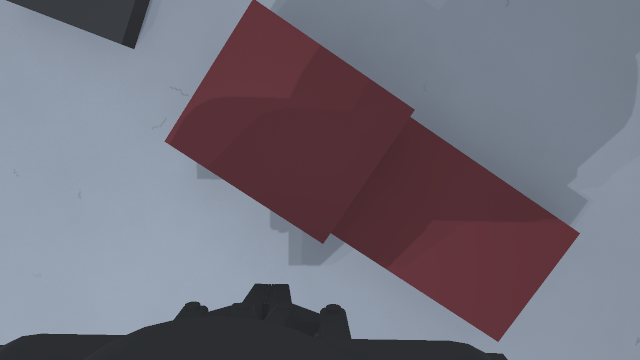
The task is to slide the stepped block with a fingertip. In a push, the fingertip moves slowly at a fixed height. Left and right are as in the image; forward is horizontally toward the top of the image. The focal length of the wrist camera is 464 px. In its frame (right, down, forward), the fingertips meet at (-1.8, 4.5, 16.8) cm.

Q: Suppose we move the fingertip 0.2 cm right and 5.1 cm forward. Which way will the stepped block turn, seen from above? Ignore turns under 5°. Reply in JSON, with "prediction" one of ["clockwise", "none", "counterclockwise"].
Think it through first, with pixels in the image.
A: The push goes from (271, 302) to (275, 162).
In the image, it goes mostly up.
The center of mass is at (349, 162).
The push's line passes left of the center of mass.
Pushing up, left of the center of mass, turns it clockwise.
Answer: {"prediction": "clockwise"}
